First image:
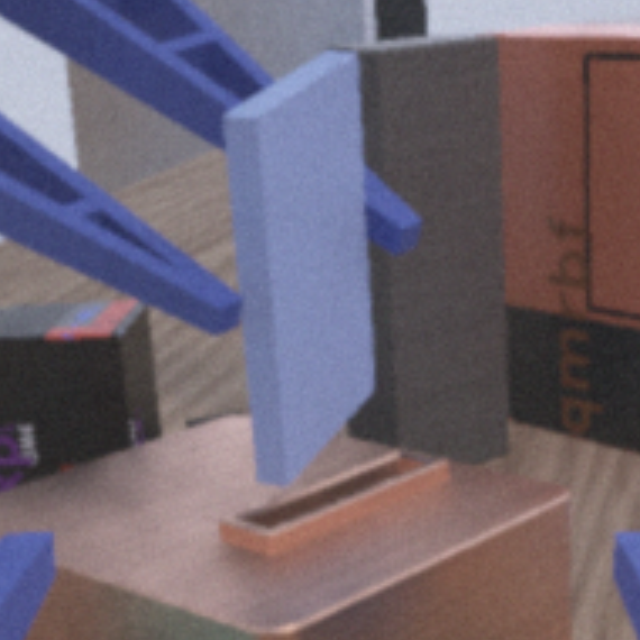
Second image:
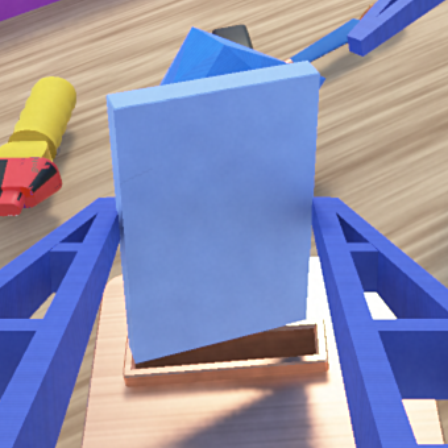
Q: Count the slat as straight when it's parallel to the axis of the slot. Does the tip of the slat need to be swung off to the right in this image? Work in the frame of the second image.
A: Yes.

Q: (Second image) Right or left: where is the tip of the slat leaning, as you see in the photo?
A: left

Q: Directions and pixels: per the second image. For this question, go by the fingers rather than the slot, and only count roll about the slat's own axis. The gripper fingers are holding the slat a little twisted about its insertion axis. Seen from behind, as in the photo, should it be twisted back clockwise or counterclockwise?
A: Clockwise

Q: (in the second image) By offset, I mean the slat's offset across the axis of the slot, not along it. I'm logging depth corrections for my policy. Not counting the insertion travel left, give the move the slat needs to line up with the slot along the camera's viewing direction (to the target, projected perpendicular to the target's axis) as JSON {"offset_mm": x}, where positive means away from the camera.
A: {"offset_mm": 3}

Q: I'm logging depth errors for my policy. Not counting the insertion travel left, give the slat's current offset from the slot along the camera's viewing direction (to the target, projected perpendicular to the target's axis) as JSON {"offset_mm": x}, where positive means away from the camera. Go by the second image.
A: {"offset_mm": -3}

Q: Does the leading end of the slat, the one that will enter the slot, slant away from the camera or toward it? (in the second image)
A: toward

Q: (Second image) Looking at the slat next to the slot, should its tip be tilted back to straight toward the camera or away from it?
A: Its tip should be tilted back away from the camera.

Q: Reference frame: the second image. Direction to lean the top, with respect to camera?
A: Toward the camera.

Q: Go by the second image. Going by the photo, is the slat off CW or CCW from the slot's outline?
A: It's off 20° CCW.
